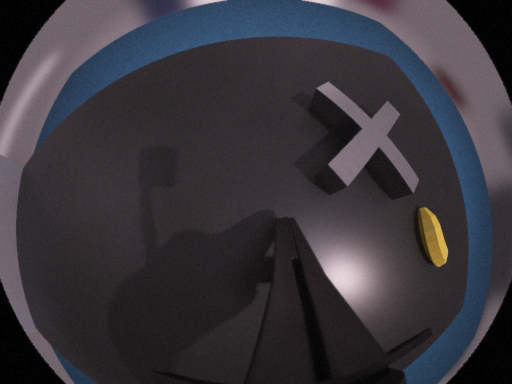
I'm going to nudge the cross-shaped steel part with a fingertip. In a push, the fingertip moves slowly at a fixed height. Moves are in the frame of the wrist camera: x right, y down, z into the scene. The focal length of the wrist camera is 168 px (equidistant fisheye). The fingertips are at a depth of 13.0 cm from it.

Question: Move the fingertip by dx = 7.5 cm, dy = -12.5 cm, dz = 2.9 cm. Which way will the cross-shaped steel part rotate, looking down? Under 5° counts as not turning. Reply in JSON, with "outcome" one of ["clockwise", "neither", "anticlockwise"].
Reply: {"outcome": "clockwise"}

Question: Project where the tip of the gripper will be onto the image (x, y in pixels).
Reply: (340, 106)

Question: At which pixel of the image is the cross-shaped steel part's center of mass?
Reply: (366, 140)

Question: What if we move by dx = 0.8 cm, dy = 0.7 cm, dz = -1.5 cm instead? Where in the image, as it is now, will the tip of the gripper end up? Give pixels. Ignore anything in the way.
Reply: (298, 238)

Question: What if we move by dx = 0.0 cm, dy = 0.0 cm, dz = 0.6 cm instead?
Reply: (282, 223)
